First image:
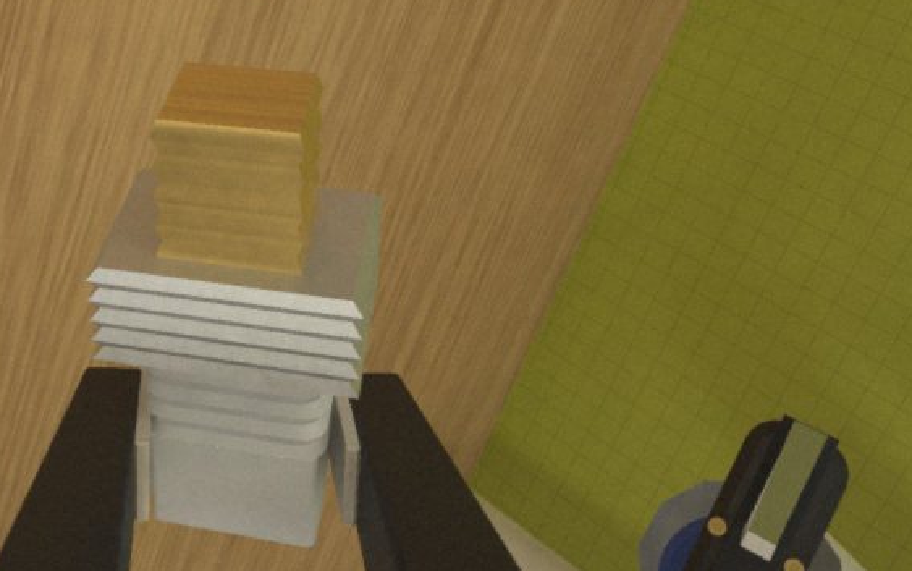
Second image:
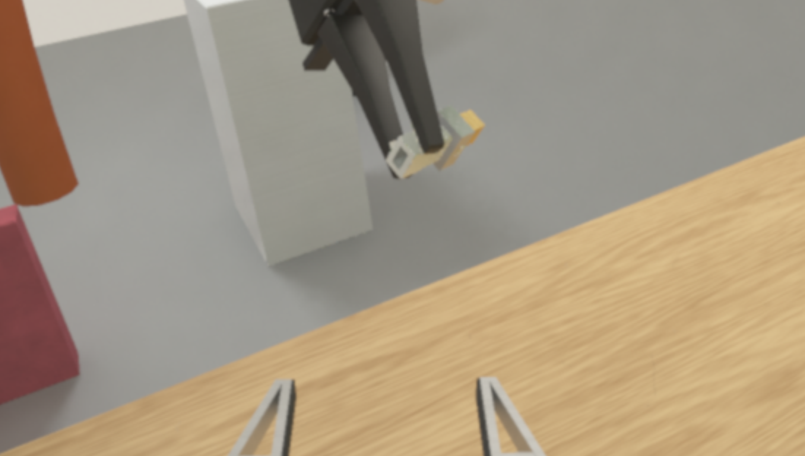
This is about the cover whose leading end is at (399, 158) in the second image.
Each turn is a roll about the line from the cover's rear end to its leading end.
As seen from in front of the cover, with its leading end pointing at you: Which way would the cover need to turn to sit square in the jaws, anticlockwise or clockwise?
clockwise

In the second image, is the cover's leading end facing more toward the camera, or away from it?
toward

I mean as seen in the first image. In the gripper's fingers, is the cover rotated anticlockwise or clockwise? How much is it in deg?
clockwise, 13°
